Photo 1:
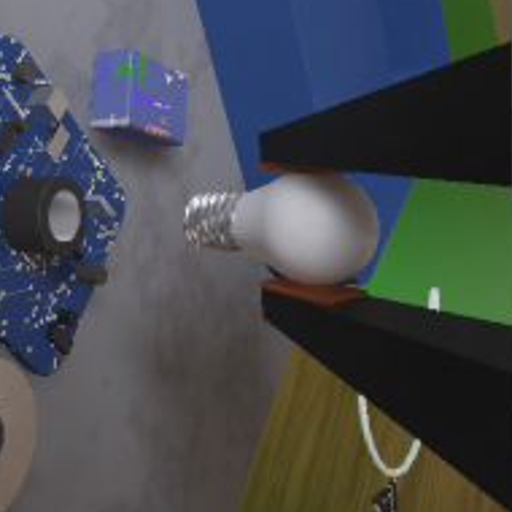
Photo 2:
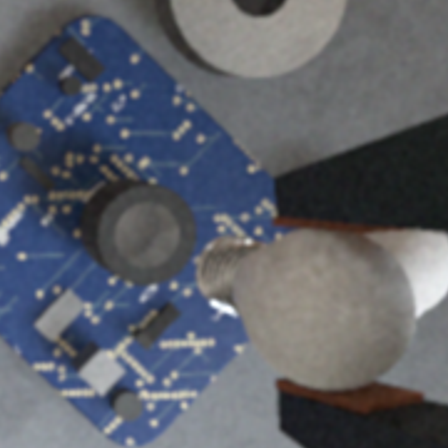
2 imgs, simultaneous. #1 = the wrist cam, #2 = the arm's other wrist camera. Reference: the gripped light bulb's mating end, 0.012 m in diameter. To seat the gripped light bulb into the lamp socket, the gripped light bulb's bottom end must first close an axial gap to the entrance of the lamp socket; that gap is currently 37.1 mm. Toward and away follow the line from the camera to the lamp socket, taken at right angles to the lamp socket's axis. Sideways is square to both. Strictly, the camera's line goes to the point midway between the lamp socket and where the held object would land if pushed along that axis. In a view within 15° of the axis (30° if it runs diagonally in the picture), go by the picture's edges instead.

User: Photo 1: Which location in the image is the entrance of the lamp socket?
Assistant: [64, 216]
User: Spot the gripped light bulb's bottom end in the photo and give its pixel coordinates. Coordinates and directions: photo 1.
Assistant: [198, 221]
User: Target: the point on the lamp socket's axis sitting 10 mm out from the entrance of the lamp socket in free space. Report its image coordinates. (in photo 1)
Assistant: [97, 217]
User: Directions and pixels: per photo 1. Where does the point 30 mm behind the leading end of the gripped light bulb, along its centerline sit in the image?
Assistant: [338, 226]
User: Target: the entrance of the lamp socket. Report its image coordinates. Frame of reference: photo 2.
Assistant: [147, 235]
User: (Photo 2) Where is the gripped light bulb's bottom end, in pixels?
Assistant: [228, 270]
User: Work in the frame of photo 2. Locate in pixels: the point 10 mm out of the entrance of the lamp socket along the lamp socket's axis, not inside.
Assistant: [164, 243]
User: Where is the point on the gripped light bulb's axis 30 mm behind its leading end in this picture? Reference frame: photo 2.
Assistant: [347, 314]
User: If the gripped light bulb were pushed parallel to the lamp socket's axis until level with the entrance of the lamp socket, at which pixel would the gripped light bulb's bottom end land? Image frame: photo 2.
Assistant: [152, 235]
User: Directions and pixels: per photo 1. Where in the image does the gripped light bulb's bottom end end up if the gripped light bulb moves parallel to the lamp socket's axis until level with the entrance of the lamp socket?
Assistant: [61, 216]
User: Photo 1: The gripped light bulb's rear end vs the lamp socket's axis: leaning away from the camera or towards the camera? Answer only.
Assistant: towards
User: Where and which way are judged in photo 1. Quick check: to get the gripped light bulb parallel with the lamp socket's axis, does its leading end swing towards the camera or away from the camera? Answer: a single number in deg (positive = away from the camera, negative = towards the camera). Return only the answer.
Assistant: -7
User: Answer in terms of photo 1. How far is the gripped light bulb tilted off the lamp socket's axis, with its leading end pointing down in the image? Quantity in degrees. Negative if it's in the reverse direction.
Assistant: 0
